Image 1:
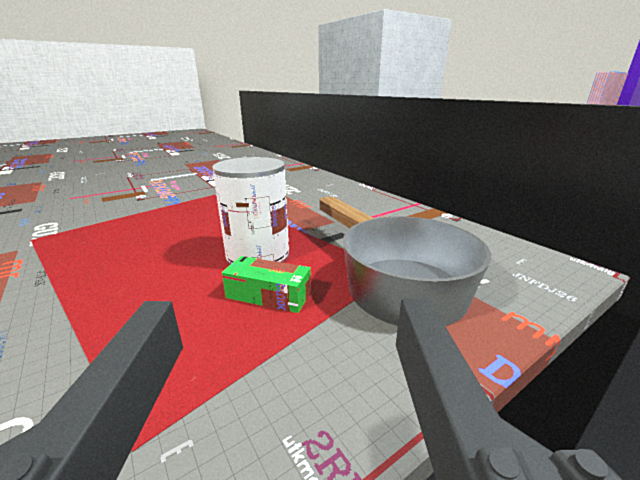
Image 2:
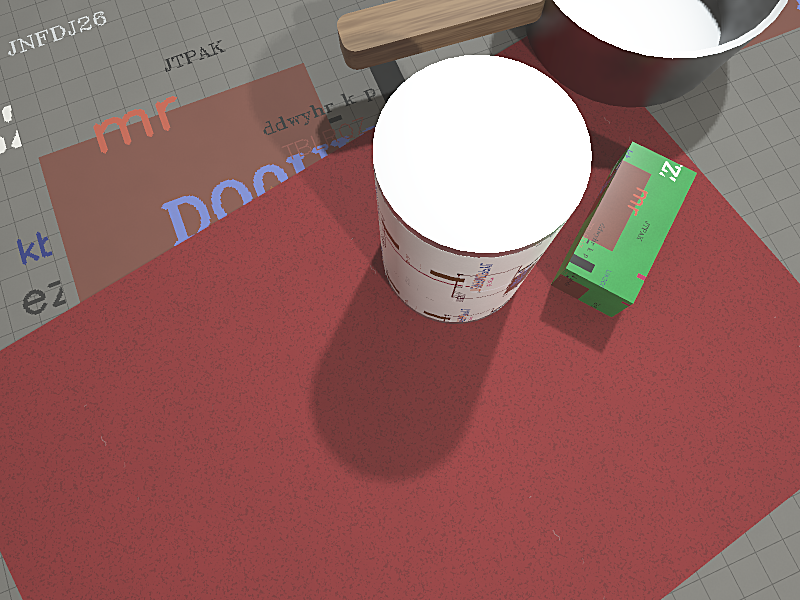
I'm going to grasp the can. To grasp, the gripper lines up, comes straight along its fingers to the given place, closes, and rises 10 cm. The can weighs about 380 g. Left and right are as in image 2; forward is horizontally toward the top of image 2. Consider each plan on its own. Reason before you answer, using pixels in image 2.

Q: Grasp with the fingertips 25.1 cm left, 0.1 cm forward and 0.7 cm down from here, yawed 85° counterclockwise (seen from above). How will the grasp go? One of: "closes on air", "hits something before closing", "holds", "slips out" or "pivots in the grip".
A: Open fingertips: [421, 94] and [627, 143]
Their height above the table: 10.8 cm
Way in: a finger hits the can at [427, 68].
Answer: hits something before closing

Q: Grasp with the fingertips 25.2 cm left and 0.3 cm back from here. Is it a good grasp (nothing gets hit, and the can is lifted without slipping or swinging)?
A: Open fingertips: [506, 220] and [537, 28]
Their height above the table: 11.5 cm
Way in: a finger hits the can at [542, 239].
Answer: No.
